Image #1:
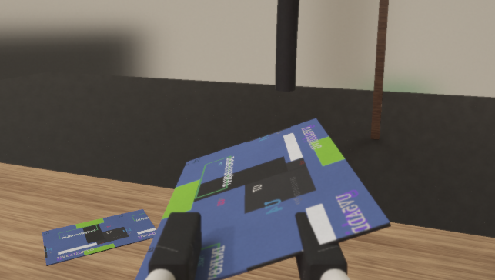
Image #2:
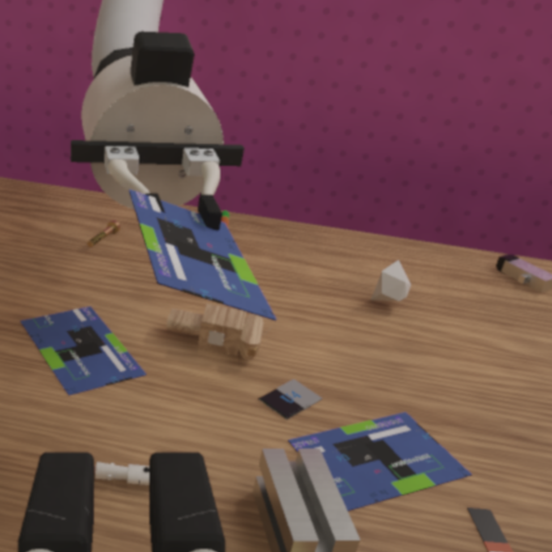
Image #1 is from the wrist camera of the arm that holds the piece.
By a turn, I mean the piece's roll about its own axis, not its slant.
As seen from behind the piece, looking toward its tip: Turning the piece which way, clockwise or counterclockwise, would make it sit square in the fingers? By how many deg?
19.3 degrees clockwise
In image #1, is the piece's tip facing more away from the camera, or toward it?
away
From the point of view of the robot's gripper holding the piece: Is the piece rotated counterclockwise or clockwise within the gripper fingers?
counterclockwise
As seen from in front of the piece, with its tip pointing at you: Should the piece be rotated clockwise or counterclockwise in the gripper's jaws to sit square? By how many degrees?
19.3 degrees counterclockwise
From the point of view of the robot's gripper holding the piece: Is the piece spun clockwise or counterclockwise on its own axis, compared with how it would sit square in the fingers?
counterclockwise
